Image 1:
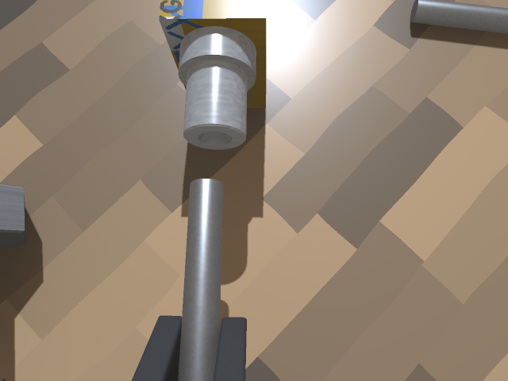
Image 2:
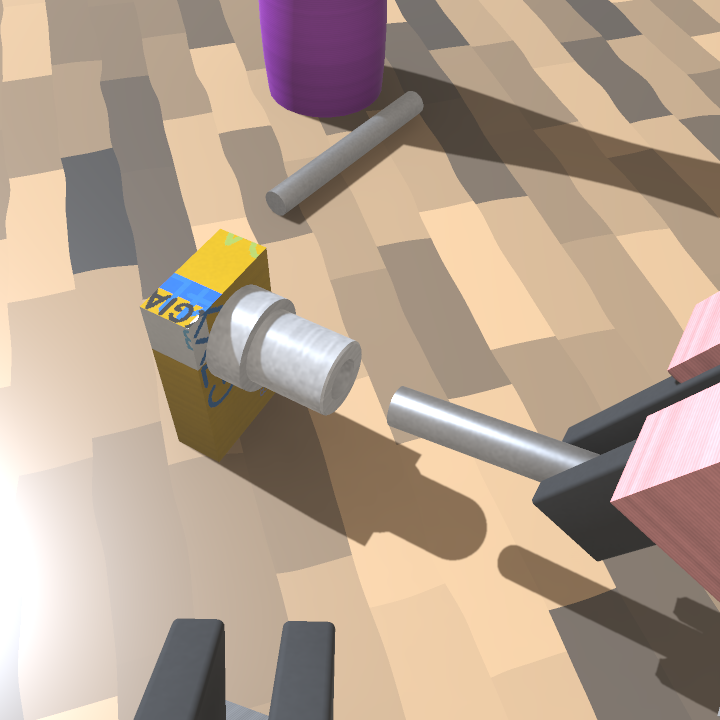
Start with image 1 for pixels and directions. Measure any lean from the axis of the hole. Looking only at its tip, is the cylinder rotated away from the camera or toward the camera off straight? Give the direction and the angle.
Away from the camera, 6.3°

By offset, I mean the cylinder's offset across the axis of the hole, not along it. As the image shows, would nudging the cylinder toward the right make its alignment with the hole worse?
No

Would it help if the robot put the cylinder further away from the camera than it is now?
Yes

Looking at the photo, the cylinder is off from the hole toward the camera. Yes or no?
Yes

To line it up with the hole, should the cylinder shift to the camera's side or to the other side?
the other side
